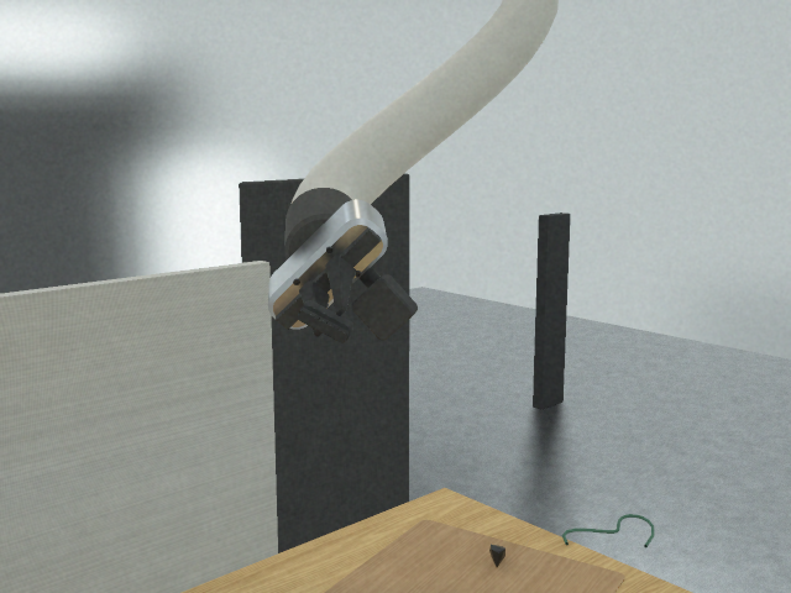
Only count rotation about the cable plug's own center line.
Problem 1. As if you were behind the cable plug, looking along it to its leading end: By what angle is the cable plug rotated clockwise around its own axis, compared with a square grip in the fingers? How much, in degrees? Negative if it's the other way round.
18

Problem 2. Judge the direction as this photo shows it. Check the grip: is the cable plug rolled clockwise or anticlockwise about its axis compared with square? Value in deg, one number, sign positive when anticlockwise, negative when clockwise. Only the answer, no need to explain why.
18

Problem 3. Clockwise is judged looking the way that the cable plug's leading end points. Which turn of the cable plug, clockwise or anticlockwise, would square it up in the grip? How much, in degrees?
18° anticlockwise

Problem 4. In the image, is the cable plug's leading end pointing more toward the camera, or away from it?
toward

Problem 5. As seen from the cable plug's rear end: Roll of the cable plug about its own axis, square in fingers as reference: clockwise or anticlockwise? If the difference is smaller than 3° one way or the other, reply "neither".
clockwise
